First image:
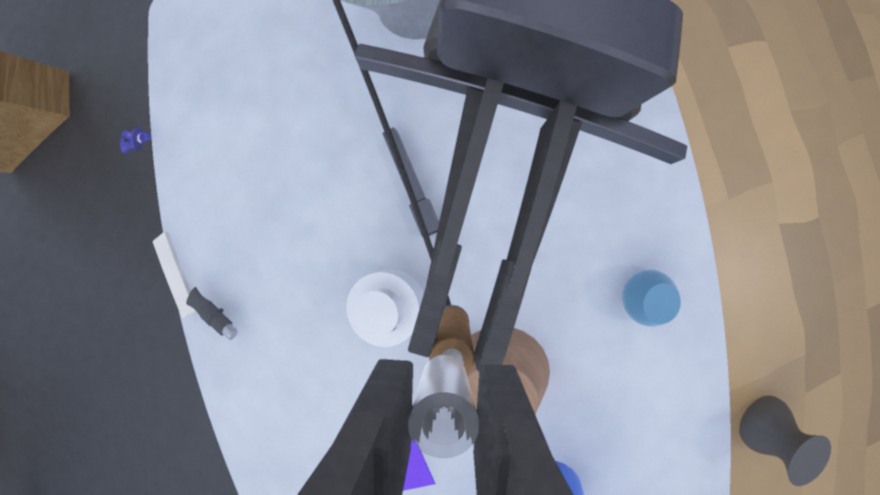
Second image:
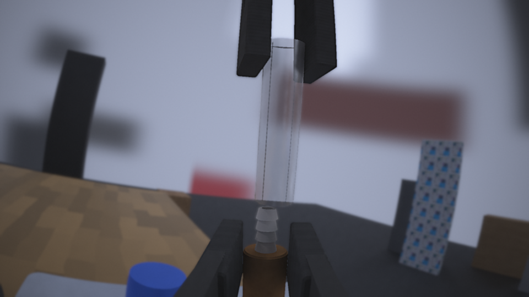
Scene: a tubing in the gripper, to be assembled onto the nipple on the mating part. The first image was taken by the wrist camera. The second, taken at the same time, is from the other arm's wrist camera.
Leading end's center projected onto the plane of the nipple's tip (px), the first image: (444, 373)
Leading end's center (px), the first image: (444, 376)
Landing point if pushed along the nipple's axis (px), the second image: (273, 208)
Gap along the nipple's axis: 0.26 cm
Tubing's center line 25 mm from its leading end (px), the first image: (444, 394)
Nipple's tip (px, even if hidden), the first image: (451, 373)
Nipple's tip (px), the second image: (267, 208)

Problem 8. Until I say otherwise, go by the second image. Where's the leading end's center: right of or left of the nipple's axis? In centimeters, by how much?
0.21 cm right

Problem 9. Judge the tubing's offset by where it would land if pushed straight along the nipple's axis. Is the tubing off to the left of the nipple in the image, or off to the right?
It's off to the right.
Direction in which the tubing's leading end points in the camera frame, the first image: [0.01, 0.11, 0.99]
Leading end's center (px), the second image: (274, 200)
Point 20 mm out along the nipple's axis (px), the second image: (269, 148)

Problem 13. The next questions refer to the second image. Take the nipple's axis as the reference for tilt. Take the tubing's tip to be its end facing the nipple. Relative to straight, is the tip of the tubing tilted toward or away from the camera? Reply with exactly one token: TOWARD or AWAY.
AWAY

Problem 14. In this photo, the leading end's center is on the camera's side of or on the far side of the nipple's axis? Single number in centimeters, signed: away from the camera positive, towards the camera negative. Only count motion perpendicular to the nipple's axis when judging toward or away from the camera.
0.05

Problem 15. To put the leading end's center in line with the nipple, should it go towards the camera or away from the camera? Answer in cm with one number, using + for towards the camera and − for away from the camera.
0.05
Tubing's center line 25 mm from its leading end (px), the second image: (279, 126)

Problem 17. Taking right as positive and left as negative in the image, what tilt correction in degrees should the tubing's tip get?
2°

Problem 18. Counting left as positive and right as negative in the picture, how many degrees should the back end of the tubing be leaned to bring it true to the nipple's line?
2°
